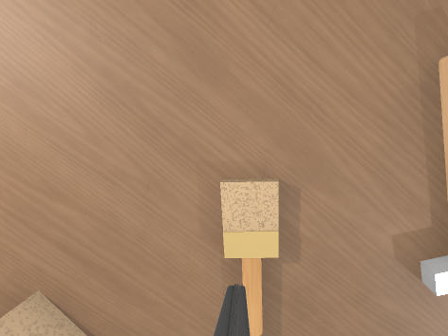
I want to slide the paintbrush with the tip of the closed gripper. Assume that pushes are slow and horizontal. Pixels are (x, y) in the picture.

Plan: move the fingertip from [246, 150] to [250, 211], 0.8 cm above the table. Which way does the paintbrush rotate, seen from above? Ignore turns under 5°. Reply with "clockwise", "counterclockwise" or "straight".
straight

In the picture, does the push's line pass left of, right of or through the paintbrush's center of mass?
Through it

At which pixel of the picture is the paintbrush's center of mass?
[251, 248]

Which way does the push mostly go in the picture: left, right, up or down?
down
